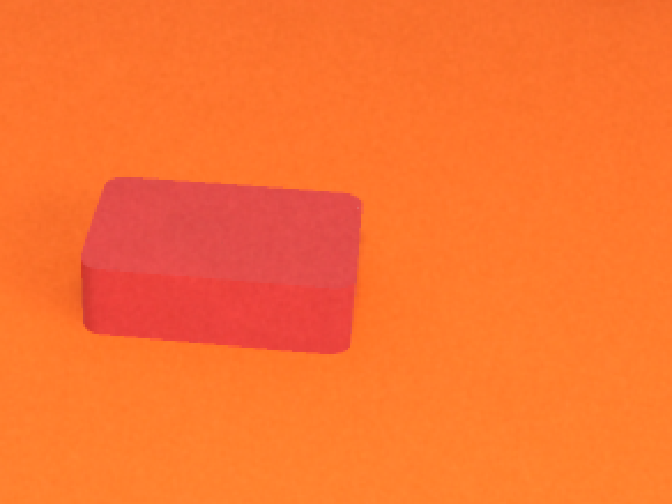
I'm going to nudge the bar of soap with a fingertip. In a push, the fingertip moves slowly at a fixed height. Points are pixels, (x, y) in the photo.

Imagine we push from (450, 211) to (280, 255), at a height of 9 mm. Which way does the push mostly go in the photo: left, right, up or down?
left

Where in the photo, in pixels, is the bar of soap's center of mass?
(223, 262)

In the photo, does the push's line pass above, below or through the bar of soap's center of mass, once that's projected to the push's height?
Through it

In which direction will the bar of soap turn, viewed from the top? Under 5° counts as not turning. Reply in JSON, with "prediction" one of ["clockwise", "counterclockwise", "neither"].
{"prediction": "neither"}
